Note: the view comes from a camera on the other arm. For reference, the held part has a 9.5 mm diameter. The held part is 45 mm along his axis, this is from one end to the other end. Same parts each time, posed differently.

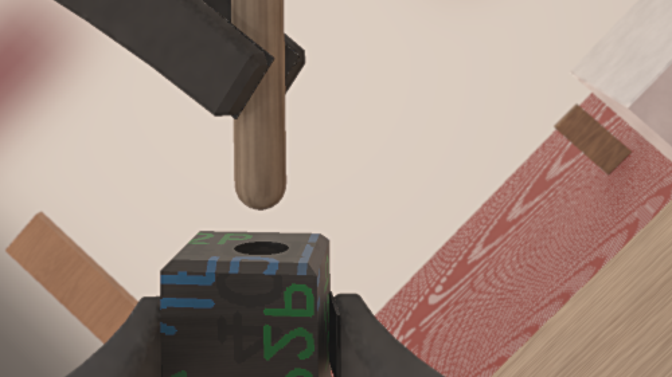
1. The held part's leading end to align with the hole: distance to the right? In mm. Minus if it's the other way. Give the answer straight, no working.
0.0
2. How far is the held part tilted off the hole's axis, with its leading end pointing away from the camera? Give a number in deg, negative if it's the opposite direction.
0
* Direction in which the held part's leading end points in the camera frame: [0.02, 1.00, 0.04]

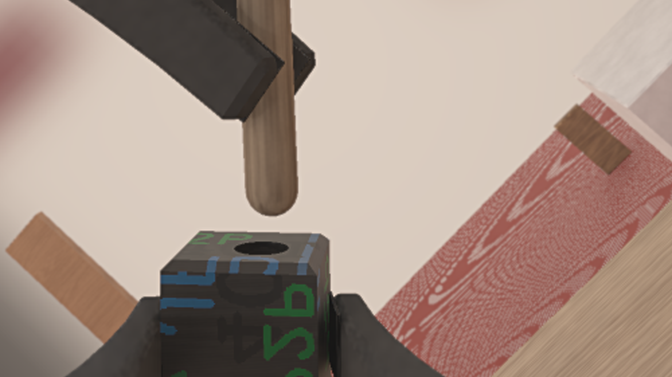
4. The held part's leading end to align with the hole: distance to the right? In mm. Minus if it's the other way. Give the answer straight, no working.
-2.2
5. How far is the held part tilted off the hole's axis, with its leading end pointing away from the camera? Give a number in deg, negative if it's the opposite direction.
-2
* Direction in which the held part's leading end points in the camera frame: [0.04, 1.00, 0.01]

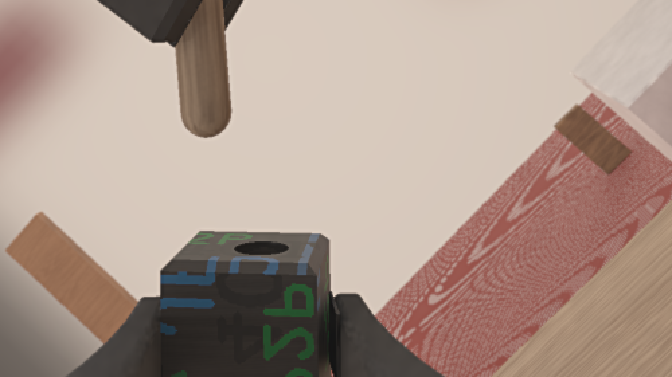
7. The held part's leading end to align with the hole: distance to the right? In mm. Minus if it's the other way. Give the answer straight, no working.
+9.5
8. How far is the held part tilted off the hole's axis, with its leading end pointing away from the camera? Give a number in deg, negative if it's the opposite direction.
0
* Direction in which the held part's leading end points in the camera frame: [0.08, 1.00, 0.04]

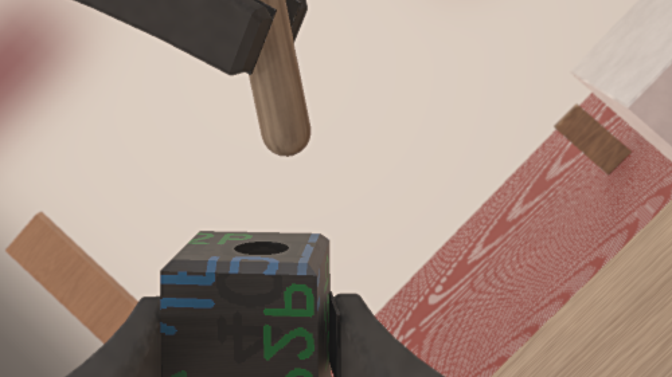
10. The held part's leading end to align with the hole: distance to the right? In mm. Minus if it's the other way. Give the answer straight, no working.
-5.7
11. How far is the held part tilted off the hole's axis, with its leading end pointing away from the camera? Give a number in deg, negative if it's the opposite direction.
+3
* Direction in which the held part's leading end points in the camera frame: [0.20, 0.98, 0.10]

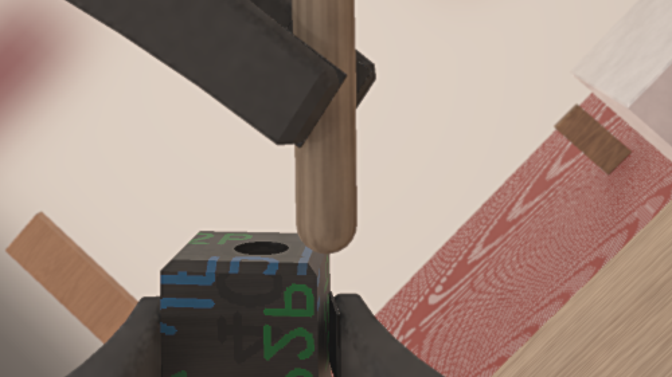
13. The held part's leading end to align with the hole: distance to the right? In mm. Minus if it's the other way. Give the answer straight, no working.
-10.9
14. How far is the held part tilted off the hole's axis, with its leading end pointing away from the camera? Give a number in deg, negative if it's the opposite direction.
0
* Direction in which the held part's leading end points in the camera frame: [0.02, 1.00, 0.04]

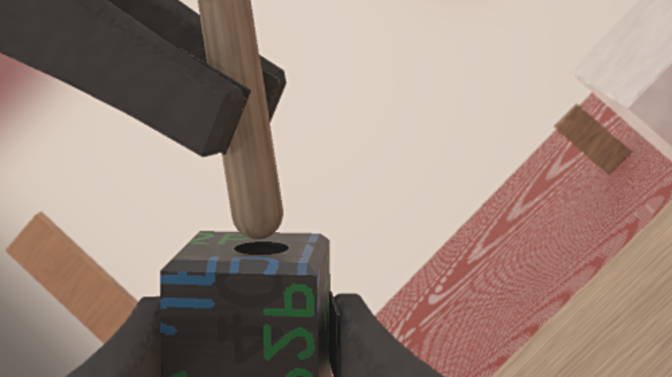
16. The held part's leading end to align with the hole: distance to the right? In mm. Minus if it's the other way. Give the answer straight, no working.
0.0
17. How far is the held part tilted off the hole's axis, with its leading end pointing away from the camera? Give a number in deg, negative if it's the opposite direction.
0
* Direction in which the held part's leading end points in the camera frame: [0.15, 0.99, 0.04]

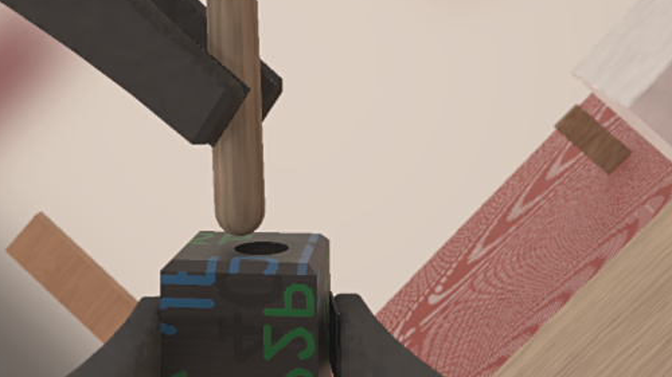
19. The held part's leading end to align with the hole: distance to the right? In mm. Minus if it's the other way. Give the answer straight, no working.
+3.8
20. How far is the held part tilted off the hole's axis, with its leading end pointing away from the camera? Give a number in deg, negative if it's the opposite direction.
-1
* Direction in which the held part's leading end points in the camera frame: [0.04, 1.00, 0.03]

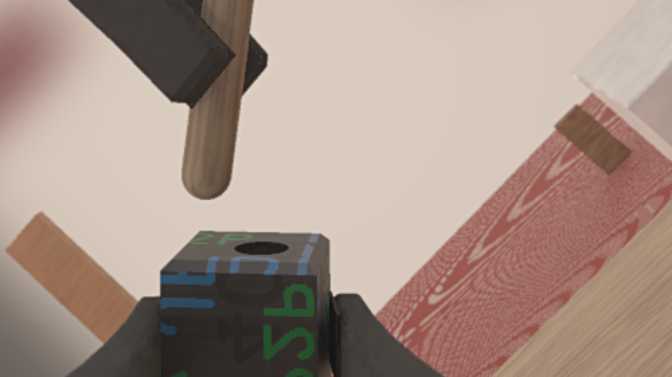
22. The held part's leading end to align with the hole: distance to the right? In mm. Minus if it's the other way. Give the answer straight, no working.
+10.6
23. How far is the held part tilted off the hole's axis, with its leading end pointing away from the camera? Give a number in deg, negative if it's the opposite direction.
-2
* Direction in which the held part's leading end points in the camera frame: [-0.13, 0.99, 0.00]
